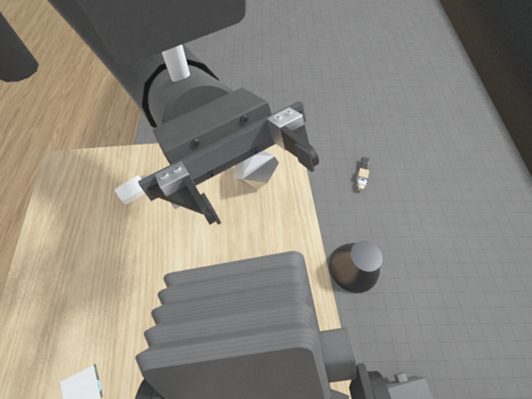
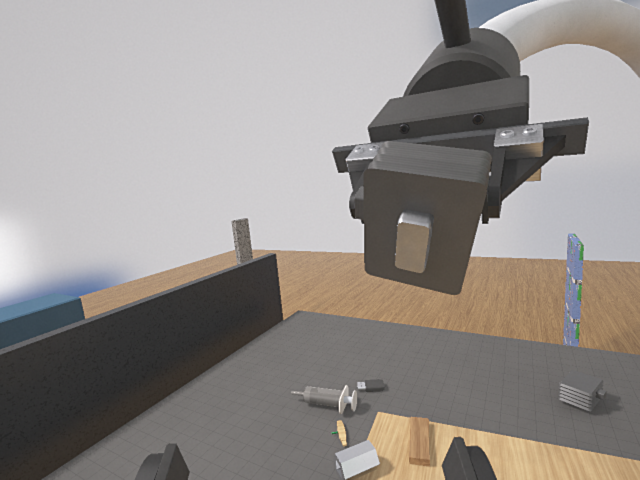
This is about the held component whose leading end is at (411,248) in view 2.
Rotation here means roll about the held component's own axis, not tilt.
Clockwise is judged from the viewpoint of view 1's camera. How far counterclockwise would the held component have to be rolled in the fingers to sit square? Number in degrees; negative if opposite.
-13
